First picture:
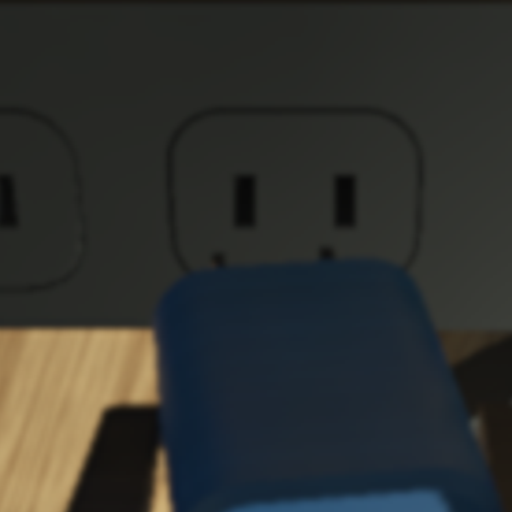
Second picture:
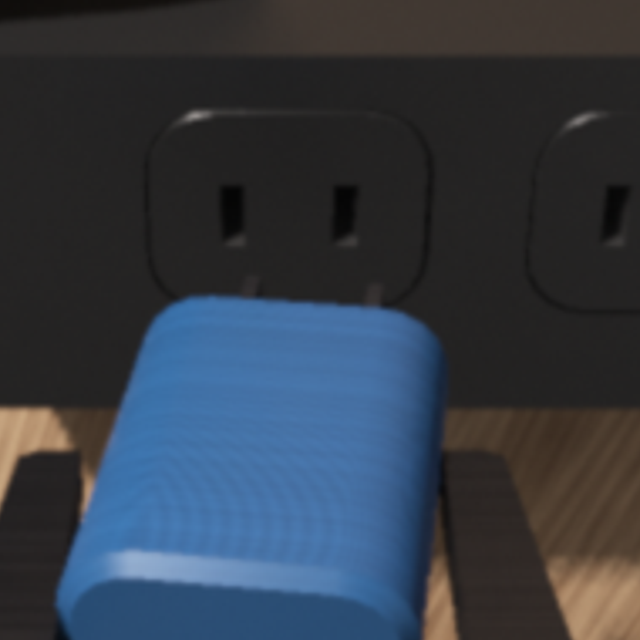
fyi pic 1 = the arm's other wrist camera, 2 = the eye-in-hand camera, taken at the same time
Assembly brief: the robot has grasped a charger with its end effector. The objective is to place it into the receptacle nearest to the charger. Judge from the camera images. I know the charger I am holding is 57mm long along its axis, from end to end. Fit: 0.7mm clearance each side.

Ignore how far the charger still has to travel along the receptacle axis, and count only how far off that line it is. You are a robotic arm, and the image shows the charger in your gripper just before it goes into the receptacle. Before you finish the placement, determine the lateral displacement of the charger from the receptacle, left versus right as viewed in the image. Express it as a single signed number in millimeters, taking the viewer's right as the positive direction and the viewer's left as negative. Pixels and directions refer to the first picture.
-2.5 mm

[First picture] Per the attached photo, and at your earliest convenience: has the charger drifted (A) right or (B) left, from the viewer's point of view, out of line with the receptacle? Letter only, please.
B

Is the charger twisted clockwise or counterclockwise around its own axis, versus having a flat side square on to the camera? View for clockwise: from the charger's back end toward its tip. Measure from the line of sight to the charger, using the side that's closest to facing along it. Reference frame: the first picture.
clockwise

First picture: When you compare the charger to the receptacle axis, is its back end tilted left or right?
right

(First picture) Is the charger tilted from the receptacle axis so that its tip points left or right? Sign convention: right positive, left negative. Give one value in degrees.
-8
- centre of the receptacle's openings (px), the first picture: (294, 202)
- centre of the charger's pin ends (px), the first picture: (271, 272)
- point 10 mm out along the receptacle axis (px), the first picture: (293, 240)
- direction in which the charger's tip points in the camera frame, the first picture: [-0.13, -0.57, 0.81]
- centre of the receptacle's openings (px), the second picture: (288, 215)
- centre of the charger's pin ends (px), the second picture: (314, 304)
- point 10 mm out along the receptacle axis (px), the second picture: (289, 259)
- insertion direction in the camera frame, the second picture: [0.00, -0.60, 0.80]
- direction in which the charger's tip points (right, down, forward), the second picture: [0.13, -0.61, 0.78]
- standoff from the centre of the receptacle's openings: 18.7 mm
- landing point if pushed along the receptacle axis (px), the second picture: (310, 219)
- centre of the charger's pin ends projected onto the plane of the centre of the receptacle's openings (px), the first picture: (275, 198)

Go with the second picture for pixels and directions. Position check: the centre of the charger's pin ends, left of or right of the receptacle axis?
right

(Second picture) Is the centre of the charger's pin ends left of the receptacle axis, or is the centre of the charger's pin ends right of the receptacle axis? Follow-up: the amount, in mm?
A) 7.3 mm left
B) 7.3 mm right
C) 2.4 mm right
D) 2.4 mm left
C
